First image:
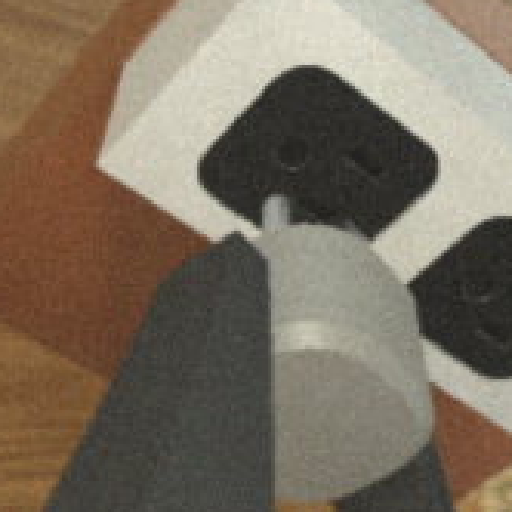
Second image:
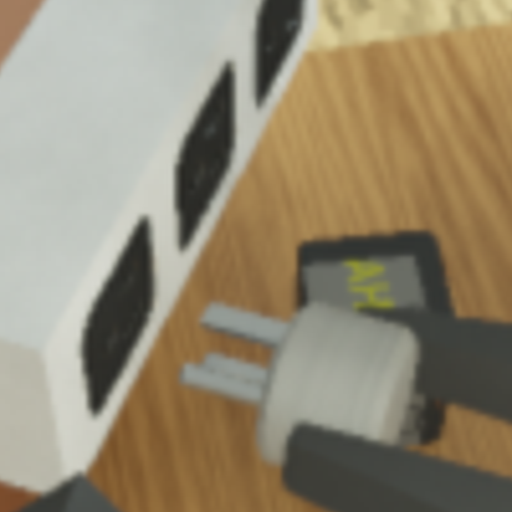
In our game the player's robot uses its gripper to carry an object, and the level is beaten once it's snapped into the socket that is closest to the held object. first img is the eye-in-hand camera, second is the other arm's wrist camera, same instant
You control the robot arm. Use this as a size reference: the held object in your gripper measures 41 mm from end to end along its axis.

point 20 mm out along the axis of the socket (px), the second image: (216, 345)
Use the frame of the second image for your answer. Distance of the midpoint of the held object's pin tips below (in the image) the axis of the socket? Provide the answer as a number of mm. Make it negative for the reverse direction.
3
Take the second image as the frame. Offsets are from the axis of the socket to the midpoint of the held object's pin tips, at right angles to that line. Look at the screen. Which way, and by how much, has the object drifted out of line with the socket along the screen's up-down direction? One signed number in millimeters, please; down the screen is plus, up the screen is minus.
+3 mm
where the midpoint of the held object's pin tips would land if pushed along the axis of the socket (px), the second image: (117, 332)
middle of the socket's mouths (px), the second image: (120, 317)
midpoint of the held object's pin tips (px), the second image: (193, 355)
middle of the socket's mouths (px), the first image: (318, 172)
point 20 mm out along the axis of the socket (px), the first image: (322, 244)
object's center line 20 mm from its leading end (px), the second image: (291, 382)
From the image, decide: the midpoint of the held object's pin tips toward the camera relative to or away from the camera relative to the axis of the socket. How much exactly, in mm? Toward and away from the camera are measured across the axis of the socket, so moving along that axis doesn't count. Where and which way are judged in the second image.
0 mm
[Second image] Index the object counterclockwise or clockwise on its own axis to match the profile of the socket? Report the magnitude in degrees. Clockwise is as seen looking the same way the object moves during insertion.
12° counterclockwise
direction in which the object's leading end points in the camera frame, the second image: [-0.94, -0.28, 0.20]
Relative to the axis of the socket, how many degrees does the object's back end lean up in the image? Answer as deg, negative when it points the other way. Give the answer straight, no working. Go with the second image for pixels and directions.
1
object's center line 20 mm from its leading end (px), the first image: (305, 316)
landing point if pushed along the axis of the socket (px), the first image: (301, 173)
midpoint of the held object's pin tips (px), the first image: (302, 230)
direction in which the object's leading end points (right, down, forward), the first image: [-0.02, -0.56, 0.83]
